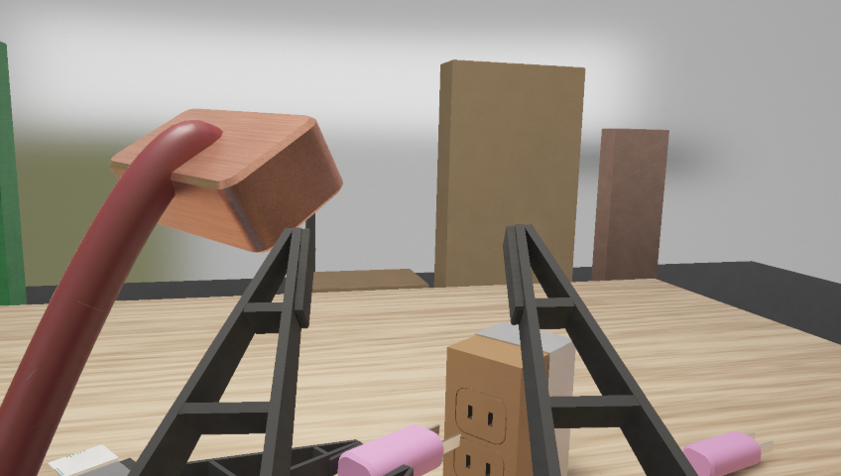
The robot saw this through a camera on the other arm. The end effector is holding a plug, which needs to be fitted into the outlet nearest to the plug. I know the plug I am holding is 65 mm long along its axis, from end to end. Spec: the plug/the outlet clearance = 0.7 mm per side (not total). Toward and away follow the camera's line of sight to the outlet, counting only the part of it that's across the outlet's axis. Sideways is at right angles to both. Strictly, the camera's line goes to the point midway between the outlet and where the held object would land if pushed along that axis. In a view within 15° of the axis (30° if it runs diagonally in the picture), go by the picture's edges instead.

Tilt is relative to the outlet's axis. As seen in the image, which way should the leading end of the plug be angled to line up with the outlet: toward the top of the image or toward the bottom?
top

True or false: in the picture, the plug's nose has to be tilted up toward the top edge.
True

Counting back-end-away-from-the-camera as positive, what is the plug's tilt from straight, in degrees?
-2.8 degrees

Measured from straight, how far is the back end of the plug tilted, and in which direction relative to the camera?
2.8°, toward the camera

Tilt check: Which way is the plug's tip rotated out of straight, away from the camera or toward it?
The tip is rotated 2.8° away from the camera.
